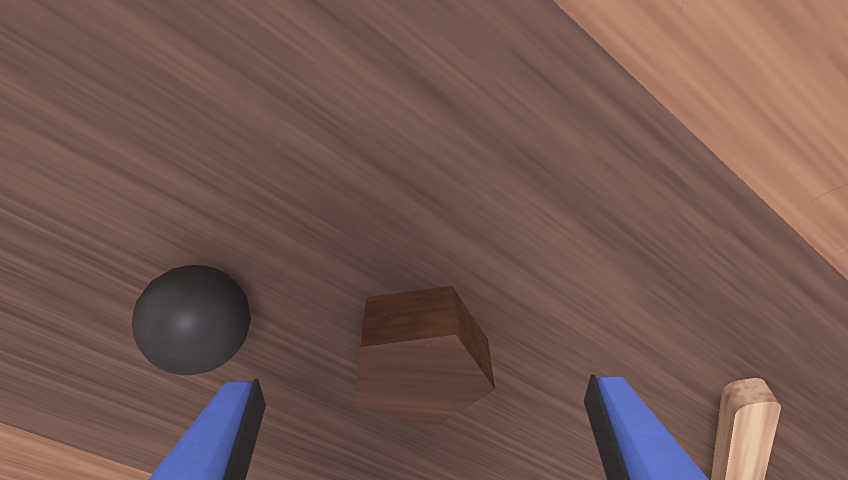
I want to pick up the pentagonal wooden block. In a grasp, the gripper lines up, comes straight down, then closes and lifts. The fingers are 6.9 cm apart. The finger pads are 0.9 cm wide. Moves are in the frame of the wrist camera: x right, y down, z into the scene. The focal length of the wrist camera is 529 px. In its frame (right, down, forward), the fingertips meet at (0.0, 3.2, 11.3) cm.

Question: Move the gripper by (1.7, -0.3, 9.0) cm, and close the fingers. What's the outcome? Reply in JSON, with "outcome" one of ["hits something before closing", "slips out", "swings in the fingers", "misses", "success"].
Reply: {"outcome": "hits something before closing"}

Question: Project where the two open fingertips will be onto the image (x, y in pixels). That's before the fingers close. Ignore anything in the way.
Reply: (378, 316) and (558, 314)

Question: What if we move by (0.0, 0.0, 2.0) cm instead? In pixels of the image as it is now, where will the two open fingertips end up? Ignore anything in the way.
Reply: (286, 369) and (562, 365)

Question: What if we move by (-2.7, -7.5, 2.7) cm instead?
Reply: (191, 79) and (453, 76)

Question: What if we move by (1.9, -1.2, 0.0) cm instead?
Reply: (350, 336) and (674, 332)

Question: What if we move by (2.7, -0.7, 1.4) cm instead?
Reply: (394, 347) and (681, 343)
